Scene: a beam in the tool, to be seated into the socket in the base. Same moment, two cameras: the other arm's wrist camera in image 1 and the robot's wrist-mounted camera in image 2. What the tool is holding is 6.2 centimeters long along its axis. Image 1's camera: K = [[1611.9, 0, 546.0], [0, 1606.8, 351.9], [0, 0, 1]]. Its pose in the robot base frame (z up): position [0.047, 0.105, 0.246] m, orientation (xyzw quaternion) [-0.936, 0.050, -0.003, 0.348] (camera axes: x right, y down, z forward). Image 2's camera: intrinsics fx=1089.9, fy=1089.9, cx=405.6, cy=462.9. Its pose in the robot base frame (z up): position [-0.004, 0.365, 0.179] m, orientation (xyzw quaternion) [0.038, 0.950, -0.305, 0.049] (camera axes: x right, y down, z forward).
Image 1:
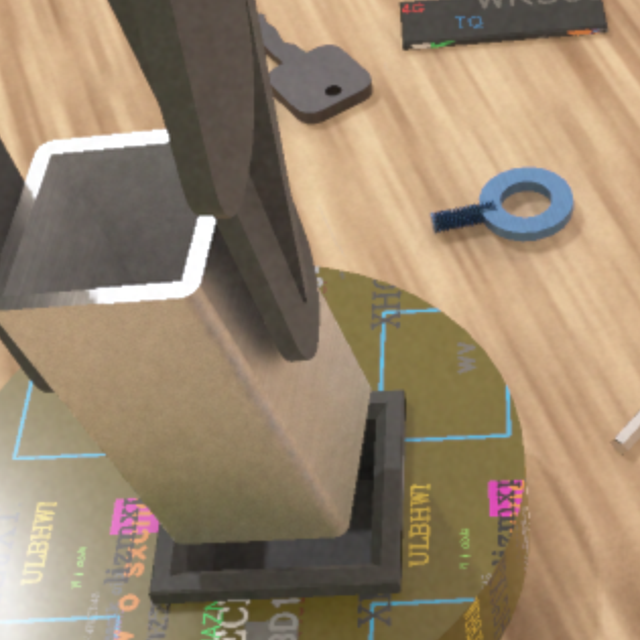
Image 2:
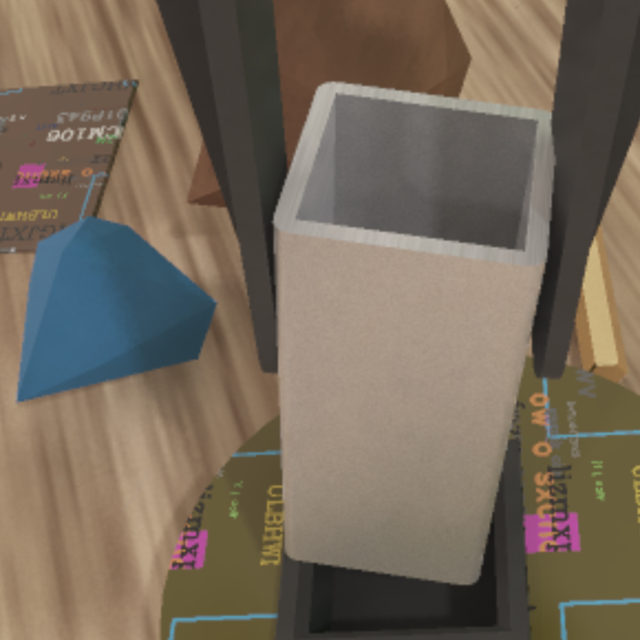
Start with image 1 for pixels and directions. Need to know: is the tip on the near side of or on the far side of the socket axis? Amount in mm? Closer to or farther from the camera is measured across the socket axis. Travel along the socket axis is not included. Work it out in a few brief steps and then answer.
Image 1: tip at [272, 460], socket at [282, 485]
Image 2: tip at [393, 495], socket at [402, 541]
Let g be the gap along the axis, d the offset away from image 1's camera, and s the offset to the right in image 1
s ≈ -0.4 mm
In image 1 it looks 4.4 mm out along the axis: 0.61 g + 0.79 d = 4.4
In image 2 it looks 7.5 mm out along the axis: 0.53 g - 0.85 d - 0.05 s = 7.5
Solving: g = 10.3 mm, d = -2.4 mm
So: near side, 2.4 mm
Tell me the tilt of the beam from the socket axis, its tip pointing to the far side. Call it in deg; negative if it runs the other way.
1
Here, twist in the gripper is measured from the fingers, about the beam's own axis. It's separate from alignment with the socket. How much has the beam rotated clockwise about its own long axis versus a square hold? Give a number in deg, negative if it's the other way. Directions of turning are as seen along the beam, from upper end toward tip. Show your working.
Across its tip, its midline runs from [187, 465] to [360, 455]
Square in the fingers, that would run from [186, 474] to [361, 446]
So it's rolled about 7° clockwise
So: 7
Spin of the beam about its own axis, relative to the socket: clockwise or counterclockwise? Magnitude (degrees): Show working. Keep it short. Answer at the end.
Across its tip, its midline runs from [187, 465] to [360, 455]
Matched to the socket, that would run from [186, 474] to [361, 446]
So it's rolled about 7° clockwise
So: clockwise, 7°
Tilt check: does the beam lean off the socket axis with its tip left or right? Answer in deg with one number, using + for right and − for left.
11
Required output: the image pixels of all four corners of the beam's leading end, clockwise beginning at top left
[205, 390], [372, 379], [347, 536], [169, 544]
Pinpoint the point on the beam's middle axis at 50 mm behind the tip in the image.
[150, 272]
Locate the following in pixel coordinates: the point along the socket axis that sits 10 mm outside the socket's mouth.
[273, 450]
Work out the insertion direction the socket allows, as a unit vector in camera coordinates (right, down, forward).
[0.03, 0.65, 0.76]
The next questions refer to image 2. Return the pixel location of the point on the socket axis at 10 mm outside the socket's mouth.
[395, 509]
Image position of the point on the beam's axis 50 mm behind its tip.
[416, 250]
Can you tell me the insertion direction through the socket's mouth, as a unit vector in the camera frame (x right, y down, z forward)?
[0.12, 0.58, 0.81]
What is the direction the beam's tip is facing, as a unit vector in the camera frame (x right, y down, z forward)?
[-0.07, 0.63, 0.77]
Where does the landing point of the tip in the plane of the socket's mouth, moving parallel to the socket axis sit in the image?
[401, 529]
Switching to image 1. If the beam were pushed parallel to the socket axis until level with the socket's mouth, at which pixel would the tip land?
[282, 497]
